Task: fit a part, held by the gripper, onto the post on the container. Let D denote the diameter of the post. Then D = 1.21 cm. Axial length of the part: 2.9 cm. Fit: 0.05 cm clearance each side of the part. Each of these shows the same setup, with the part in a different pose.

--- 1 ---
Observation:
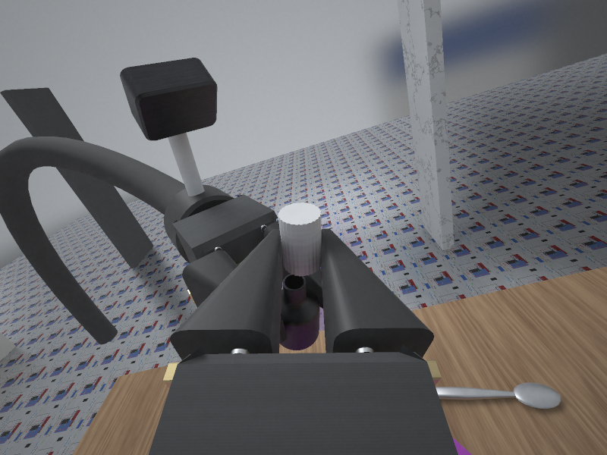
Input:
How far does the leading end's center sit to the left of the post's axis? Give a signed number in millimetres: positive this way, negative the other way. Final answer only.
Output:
-4.6
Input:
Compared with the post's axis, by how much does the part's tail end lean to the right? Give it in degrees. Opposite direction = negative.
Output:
-1
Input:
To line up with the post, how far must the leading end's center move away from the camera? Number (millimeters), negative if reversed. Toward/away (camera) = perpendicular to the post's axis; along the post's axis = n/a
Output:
-1.9
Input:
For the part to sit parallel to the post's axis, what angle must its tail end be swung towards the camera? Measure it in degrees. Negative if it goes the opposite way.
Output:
+4
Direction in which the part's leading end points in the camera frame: [0.04, 0.83, 0.56]

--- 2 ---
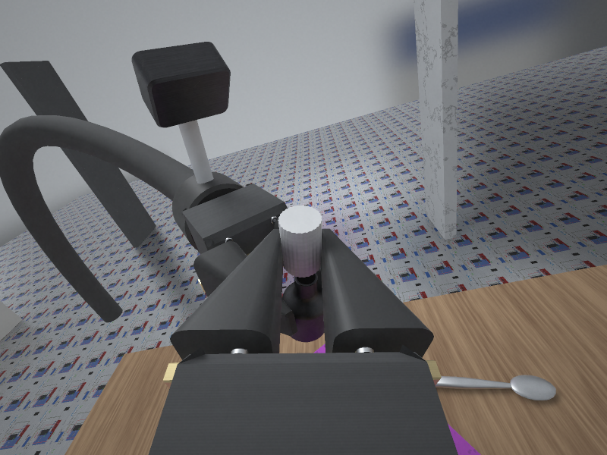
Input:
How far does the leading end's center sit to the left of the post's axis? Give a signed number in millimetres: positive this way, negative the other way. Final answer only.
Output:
+1.9
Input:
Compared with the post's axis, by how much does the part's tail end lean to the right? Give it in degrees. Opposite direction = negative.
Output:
-2
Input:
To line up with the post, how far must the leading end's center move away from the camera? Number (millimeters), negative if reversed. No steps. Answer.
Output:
-1.7
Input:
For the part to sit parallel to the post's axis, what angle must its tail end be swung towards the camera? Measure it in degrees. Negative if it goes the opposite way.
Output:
-1
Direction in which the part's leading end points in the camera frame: [0.03, 0.74, 0.67]

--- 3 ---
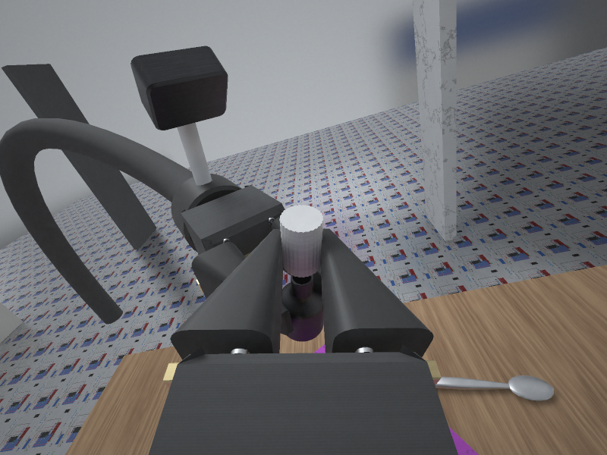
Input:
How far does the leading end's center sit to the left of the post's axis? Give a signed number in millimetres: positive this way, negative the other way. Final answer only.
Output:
0.0
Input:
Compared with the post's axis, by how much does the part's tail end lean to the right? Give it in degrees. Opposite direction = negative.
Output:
0
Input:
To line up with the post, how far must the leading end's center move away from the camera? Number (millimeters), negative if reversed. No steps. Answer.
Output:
0.0
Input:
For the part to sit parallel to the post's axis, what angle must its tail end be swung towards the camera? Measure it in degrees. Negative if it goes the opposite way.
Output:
0
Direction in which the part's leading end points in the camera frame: [0.00, 0.76, 0.66]

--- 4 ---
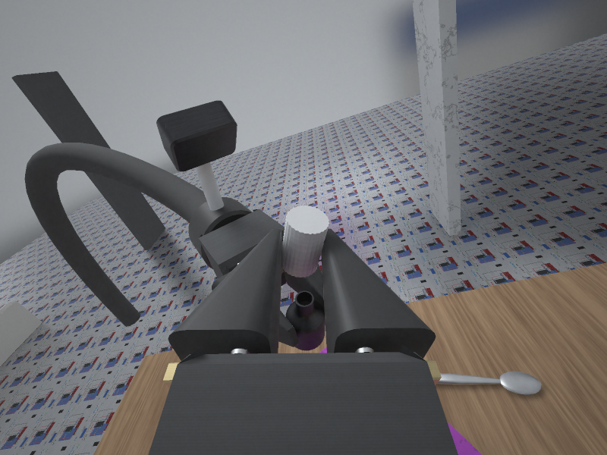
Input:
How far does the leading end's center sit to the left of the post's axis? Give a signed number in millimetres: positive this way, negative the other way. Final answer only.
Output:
+1.8
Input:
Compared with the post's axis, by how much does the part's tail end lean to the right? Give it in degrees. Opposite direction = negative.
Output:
+10
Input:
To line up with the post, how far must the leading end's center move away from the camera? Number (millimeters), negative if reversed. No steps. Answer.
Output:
+8.9
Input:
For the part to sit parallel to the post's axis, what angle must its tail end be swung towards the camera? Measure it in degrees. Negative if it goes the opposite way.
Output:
-1
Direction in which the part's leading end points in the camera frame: [-0.14, 0.73, 0.66]
